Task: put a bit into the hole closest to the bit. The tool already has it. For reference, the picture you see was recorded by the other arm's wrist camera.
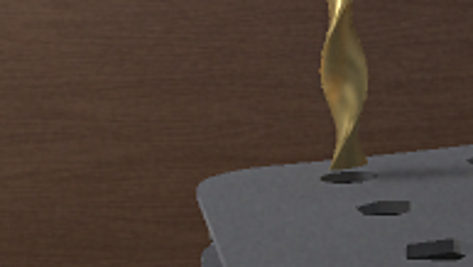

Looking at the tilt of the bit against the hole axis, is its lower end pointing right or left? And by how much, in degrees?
0.0 degrees

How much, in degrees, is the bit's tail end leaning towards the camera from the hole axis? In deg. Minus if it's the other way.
-0.2

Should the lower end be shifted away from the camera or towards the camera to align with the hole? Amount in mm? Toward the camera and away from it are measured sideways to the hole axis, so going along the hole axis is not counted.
Unclear from this view: probably between 7.0 mm towards and 4.0 mm away. A closer look or another angle would help.
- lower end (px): (349, 166)
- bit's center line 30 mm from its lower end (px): (341, 29)
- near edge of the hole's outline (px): (349, 183)
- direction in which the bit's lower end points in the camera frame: [0.06, 1.00, -0.06]
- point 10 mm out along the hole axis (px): (346, 132)
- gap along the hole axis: 2.3 mm
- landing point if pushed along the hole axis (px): (349, 176)
